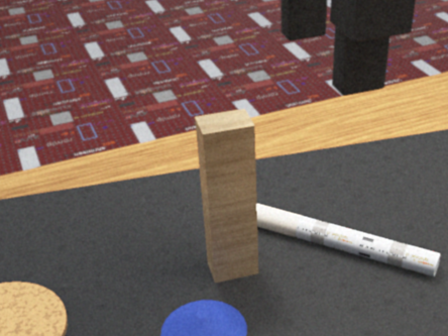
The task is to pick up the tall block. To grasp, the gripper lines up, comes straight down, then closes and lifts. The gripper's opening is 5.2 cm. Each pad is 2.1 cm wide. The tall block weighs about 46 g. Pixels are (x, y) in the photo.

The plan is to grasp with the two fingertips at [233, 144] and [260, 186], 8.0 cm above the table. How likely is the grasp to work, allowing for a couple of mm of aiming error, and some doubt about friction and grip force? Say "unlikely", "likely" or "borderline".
likely
